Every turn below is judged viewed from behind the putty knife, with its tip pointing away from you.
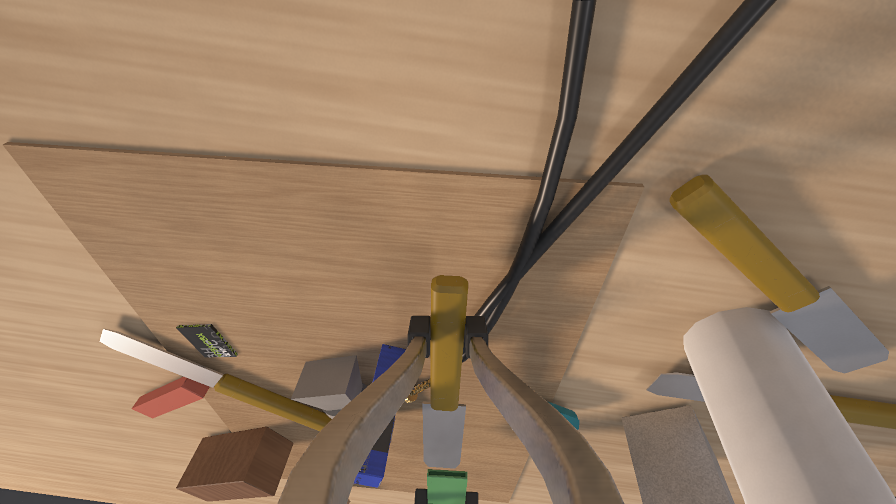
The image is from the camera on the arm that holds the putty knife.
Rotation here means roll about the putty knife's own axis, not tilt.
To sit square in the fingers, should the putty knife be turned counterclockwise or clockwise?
counterclockwise
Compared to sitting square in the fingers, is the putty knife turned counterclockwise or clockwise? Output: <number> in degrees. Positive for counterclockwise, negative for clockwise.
-3
